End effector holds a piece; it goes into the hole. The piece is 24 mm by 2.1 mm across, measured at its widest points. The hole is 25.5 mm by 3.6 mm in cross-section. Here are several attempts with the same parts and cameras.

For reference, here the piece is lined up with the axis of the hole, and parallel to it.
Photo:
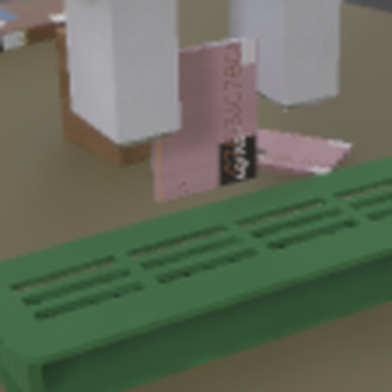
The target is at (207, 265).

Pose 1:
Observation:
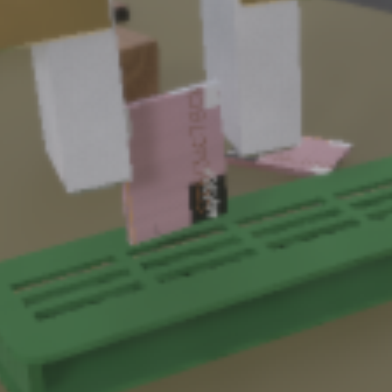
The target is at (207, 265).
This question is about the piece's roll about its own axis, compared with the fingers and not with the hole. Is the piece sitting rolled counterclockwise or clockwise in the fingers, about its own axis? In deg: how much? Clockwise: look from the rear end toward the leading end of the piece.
Counterclockwise, 11°
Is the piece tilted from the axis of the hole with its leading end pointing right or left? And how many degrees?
Right, 3°
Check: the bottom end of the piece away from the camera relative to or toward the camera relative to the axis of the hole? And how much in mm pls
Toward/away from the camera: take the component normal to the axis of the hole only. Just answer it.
Away, 3.5 mm
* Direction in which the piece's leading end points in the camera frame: [0.07, 0.79, 0.61]
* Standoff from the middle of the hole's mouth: 7.8 mm

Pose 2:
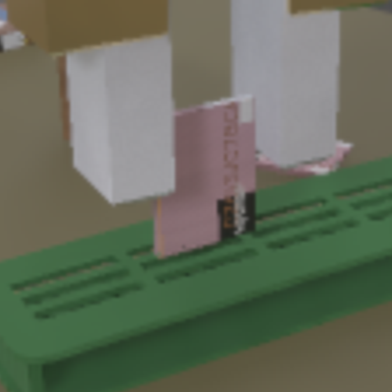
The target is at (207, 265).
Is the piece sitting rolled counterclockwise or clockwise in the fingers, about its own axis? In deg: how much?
Counterclockwise, 4°
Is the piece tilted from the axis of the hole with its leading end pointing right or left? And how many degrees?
0°
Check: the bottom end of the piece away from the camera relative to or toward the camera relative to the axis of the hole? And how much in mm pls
Toward, 0.6 mm
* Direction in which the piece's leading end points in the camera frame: [0.02, 0.82, 0.57]
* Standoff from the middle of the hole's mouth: 5.9 mm

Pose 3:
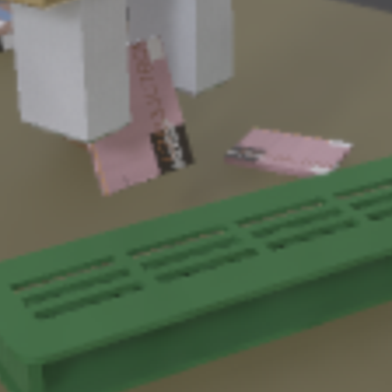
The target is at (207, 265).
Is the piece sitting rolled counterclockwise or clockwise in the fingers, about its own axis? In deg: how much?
Clockwise, 21°
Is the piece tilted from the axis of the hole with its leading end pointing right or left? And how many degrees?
Right, 13°
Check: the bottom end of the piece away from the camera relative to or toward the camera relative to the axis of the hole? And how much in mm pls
Away, 25.7 mm
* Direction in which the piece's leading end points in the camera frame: [0.26, 0.90, 0.35]
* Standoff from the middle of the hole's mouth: 9.5 mm
